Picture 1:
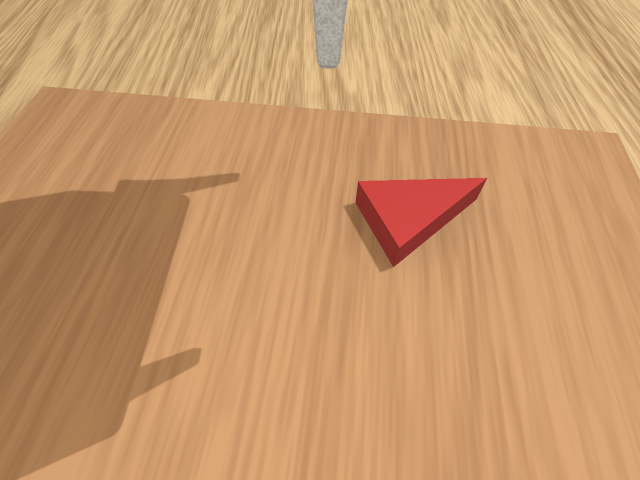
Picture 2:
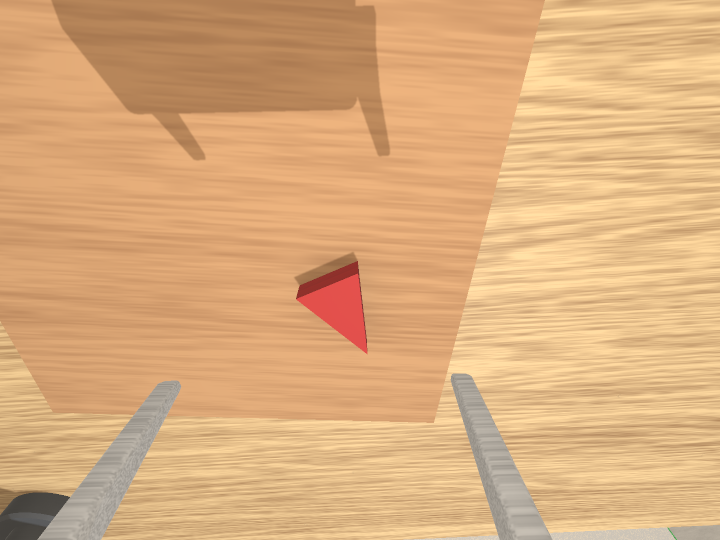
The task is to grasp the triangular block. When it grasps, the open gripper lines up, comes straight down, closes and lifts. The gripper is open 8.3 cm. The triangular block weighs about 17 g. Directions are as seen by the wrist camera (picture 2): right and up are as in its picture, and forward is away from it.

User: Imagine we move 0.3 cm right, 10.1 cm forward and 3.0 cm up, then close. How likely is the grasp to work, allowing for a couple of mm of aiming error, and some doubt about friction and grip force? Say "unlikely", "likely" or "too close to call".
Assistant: unlikely
